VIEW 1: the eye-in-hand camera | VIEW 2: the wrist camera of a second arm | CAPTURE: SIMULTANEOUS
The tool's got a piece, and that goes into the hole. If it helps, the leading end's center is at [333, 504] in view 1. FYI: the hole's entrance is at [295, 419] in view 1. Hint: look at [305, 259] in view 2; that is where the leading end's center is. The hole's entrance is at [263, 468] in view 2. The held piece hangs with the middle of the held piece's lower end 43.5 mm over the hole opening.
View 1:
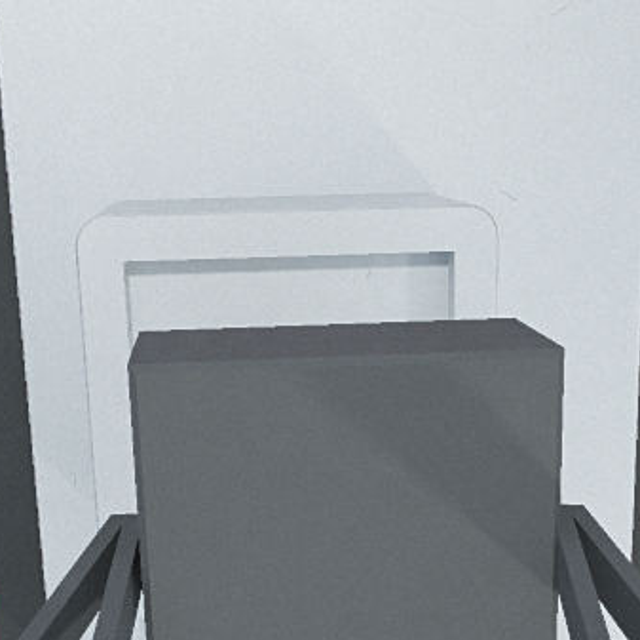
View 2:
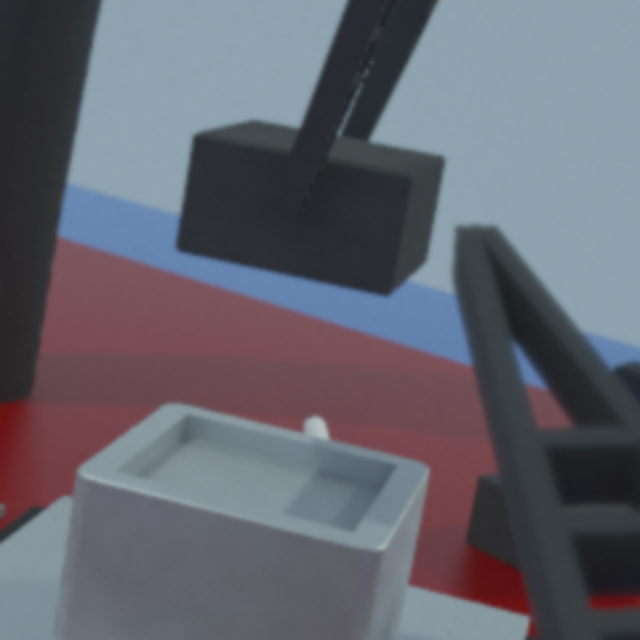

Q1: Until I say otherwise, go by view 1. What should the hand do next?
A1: It's lined up and straight, so slide it straight in.
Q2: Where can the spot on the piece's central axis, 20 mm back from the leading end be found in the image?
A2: [350, 557]
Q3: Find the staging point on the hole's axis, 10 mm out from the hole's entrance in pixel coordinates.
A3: [299, 434]
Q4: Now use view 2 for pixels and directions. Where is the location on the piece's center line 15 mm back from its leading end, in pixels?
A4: [318, 185]
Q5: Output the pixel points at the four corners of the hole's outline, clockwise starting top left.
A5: [114, 471], [187, 413], [398, 465], [354, 532]
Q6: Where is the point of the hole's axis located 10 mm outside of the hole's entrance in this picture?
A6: [271, 421]
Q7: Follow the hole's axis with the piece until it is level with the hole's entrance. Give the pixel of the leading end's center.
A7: [269, 466]
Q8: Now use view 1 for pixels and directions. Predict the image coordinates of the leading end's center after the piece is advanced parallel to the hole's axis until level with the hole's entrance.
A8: [307, 424]
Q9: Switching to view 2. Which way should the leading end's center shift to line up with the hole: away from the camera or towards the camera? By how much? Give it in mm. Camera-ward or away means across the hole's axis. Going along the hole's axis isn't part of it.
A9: Towards, 1.5 mm
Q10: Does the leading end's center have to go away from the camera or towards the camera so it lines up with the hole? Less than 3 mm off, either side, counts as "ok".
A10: ok
